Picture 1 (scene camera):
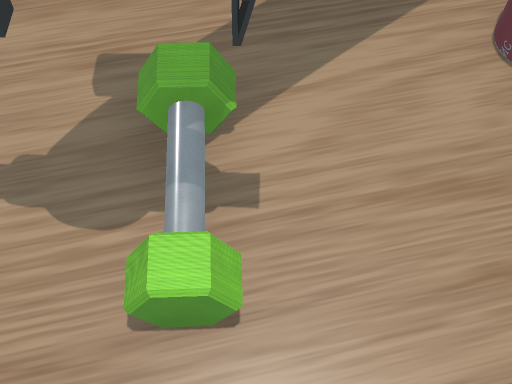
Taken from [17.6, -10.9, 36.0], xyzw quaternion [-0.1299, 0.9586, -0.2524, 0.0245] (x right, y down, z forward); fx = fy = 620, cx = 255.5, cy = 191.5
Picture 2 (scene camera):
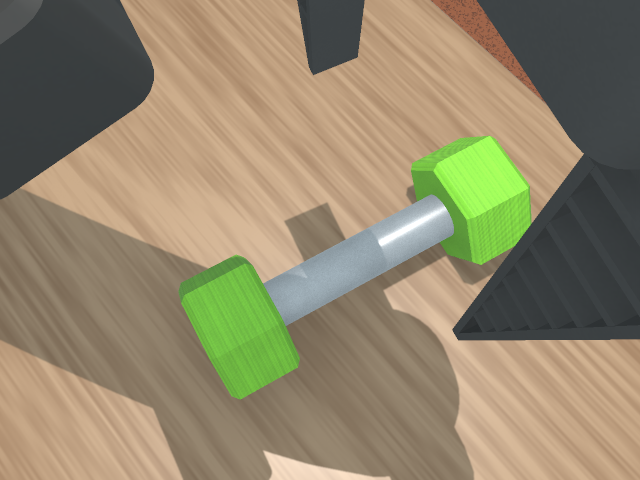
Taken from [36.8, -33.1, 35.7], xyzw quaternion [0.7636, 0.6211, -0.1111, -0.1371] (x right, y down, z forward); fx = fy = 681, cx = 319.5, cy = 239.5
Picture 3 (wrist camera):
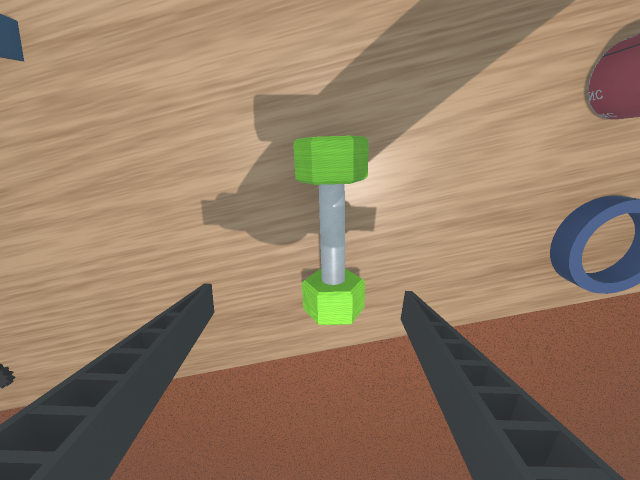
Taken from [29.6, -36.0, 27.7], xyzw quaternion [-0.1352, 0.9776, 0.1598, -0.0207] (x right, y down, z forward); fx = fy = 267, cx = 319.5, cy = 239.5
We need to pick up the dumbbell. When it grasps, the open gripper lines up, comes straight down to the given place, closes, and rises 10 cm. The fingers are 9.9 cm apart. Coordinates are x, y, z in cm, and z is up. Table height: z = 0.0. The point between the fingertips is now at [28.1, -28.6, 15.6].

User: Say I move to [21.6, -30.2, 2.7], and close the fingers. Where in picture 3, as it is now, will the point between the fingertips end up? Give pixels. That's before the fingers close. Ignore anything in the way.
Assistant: [382, 232]

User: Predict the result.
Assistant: A finger hits the dumbbell on the way in.

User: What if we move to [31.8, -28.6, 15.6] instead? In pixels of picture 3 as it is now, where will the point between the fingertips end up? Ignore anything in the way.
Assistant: [238, 284]

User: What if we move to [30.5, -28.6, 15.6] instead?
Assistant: [264, 291]

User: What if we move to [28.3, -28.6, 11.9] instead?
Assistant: [309, 271]

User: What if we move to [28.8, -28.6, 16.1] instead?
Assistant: [295, 304]
